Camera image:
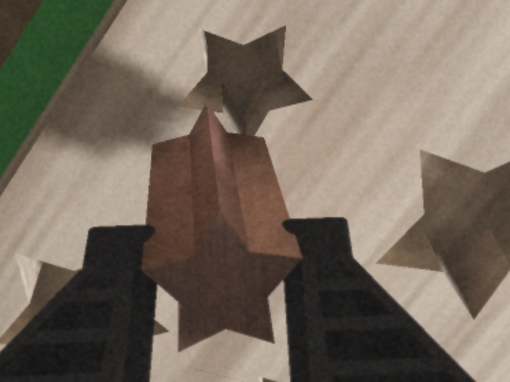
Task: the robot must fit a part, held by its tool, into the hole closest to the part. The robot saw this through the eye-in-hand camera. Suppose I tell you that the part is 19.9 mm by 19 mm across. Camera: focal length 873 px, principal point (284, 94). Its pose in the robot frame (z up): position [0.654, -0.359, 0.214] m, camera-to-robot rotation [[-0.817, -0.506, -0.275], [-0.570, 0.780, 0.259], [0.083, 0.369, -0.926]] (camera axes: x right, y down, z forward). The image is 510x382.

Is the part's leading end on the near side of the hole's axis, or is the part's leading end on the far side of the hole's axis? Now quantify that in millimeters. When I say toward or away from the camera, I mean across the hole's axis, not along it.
Far side, 11.6 mm

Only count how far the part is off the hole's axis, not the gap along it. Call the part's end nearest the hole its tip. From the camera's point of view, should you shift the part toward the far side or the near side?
The near side

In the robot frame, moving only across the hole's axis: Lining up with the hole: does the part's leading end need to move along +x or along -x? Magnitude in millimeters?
+x, 1.1 mm

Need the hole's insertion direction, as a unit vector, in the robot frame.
[0.00, 0.00, -1.00]

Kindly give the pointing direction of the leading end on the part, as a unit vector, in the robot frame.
[-0.04, 0.12, -0.99]

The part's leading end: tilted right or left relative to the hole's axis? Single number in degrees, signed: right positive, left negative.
-2.3

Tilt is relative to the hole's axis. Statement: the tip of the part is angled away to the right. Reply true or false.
false

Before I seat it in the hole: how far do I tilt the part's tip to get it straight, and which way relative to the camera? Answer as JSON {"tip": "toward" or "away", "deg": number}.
{"tip": "toward", "deg": 6.6}

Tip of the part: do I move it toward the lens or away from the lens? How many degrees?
Toward the lens, 6.6°

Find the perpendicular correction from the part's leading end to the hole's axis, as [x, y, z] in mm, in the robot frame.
[1.1, -13.6, 0.0]

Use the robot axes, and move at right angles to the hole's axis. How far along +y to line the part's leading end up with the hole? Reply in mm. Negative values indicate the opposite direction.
-13.6
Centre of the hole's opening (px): (245, 82)
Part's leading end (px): (209, 158)
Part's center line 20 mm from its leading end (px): (214, 199)
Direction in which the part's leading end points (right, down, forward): [-0.12, -0.26, 0.96]
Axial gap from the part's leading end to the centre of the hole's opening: 6.6 mm
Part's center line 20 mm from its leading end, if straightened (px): (209, 213)
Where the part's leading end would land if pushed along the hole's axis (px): (209, 142)
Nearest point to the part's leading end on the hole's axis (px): (246, 96)
